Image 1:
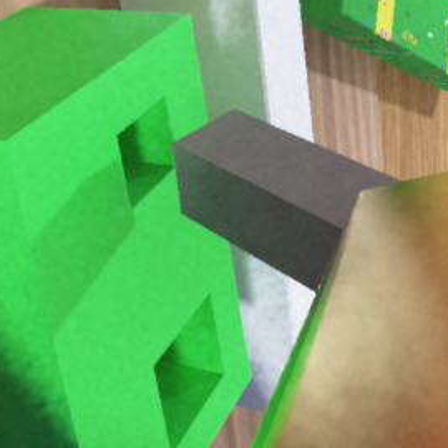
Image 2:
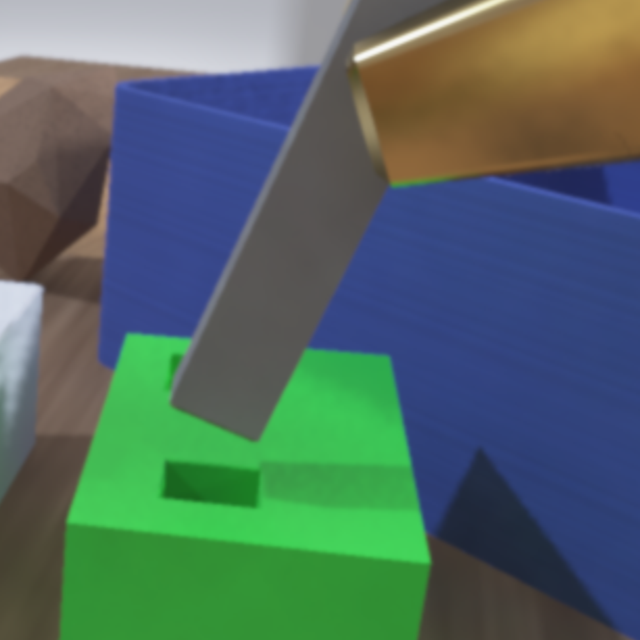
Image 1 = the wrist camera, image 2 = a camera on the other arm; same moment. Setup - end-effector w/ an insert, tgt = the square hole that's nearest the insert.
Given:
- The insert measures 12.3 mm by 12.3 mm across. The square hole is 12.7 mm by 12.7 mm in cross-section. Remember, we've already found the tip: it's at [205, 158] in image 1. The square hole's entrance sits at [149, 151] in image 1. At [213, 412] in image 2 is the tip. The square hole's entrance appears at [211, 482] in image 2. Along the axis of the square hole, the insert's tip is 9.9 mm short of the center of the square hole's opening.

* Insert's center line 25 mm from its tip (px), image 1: [326, 219]
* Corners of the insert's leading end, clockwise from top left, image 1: [173, 142], [229, 112], [235, 173], [181, 207]
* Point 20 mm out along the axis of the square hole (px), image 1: [261, 164]
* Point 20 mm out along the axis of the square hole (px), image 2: [226, 340]
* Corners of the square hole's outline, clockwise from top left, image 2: [166, 459], [260, 468], [259, 508], [159, 497]
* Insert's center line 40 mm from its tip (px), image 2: [354, 122]
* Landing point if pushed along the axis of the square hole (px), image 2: [206, 480]
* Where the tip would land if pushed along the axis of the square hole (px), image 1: [152, 152]

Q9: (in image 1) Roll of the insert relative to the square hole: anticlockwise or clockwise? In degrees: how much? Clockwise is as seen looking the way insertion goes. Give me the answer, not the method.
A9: 0°

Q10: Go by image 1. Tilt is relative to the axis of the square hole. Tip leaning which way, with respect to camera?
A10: Away from the camera.

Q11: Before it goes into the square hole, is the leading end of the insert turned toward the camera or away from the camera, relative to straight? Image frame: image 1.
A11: away

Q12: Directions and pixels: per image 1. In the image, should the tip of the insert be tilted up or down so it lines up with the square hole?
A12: down

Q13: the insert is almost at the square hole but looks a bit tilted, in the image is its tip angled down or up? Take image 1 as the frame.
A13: its tip is angled up.

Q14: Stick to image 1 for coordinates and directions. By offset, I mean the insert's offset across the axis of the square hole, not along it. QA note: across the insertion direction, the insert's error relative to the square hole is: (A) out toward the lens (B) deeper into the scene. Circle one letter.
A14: B

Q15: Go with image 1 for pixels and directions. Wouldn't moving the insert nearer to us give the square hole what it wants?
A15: Yes
